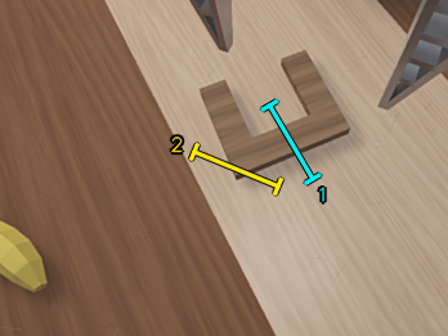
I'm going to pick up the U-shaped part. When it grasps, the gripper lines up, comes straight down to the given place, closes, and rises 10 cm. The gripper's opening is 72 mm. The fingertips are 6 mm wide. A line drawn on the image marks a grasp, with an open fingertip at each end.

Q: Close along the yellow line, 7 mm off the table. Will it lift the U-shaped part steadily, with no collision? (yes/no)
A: no
